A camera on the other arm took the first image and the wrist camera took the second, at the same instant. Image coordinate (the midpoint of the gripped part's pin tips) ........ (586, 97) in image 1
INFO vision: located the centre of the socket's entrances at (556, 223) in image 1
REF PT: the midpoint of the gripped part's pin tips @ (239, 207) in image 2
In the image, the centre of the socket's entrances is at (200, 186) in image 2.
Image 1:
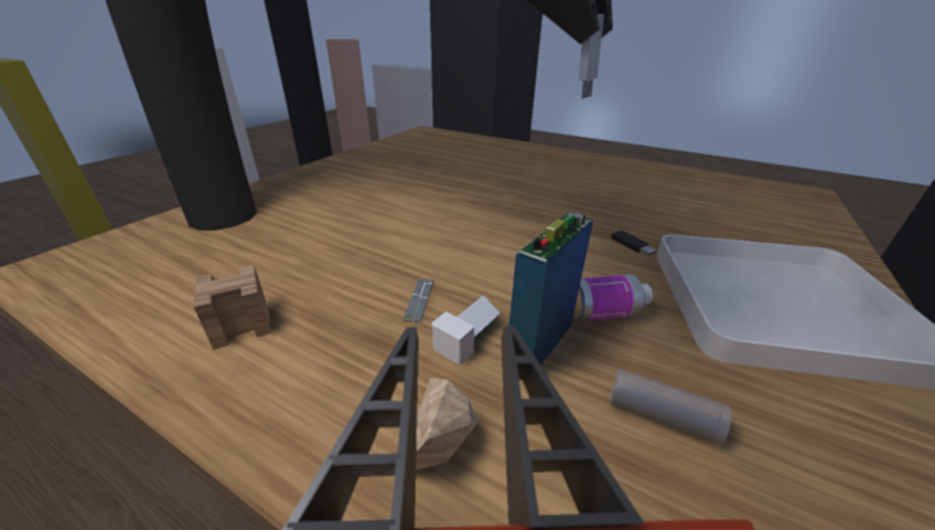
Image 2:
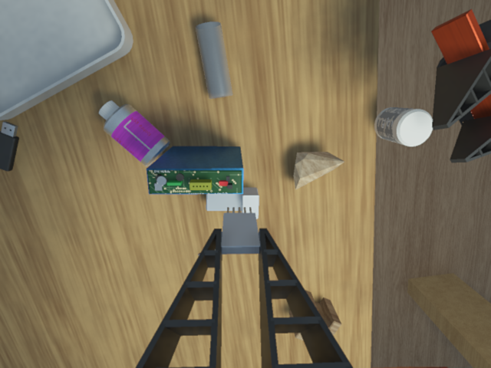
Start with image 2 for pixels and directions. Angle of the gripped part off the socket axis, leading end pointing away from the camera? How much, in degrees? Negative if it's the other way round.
-5.0

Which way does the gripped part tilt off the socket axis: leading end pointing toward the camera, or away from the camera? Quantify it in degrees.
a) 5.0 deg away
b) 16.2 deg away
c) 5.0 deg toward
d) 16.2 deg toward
c

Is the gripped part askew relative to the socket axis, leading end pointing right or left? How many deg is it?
left, 0.9 deg

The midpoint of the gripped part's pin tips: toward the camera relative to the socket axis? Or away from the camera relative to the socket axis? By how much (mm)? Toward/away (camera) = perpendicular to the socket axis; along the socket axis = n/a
toward, 21.1 mm

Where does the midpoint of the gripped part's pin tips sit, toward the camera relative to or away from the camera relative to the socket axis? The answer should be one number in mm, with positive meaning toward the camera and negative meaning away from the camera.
21.1

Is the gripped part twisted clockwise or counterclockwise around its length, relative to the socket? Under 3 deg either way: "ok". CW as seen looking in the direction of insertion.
ok
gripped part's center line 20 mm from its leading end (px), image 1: (591, 48)
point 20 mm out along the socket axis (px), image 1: (560, 194)
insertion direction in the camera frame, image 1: [-0.02, 0.85, 0.53]
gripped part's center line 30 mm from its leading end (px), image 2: (240, 246)
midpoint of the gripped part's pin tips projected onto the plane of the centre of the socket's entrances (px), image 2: (237, 165)
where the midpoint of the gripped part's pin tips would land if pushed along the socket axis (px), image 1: (561, 248)

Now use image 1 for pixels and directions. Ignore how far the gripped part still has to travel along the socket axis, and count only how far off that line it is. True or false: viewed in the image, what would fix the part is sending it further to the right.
False

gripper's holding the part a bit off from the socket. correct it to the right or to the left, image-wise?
to the left

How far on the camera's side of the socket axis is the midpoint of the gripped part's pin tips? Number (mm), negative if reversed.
31.5

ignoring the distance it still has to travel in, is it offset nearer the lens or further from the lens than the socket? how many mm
nearer the lens, 31.5 mm
